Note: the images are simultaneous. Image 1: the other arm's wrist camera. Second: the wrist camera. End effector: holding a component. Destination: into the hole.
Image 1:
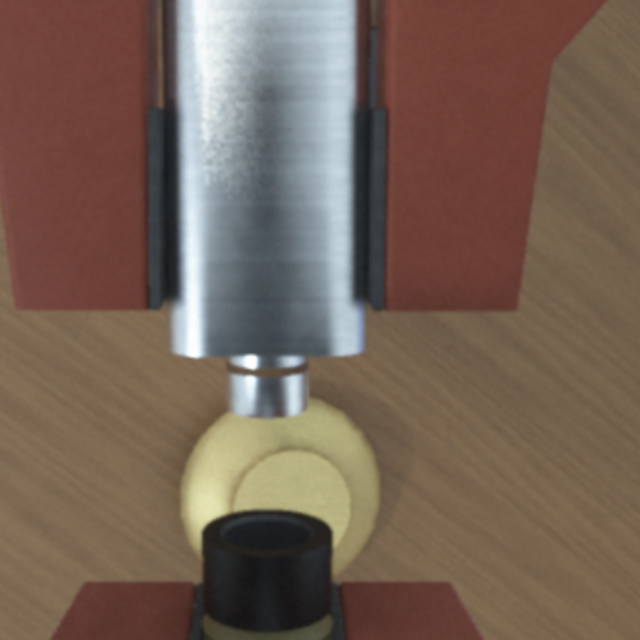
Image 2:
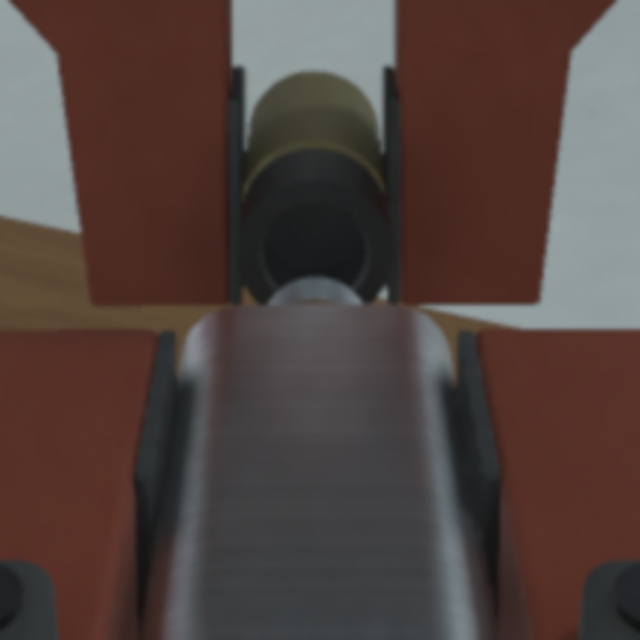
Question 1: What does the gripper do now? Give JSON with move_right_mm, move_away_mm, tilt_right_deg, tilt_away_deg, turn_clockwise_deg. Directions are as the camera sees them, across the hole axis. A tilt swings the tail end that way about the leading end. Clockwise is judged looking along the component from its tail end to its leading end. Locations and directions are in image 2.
{"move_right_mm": 0.0, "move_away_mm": -0.1, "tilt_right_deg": 0, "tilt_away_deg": 0, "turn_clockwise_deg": 0}
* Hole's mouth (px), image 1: [267, 531]
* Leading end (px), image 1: [267, 408]
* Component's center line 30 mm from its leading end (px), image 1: [266, 13]
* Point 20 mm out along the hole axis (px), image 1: [267, 278]
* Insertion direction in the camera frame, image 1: [0.00, 0.99, 0.11]
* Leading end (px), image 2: [315, 325]
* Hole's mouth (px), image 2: [314, 254]
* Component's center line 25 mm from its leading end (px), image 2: [318, 576]
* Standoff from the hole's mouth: 10 mm
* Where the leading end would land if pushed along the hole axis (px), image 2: [314, 255]
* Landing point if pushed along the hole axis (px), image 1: [267, 531]
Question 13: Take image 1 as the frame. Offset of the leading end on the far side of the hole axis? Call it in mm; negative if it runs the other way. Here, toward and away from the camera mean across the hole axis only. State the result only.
0
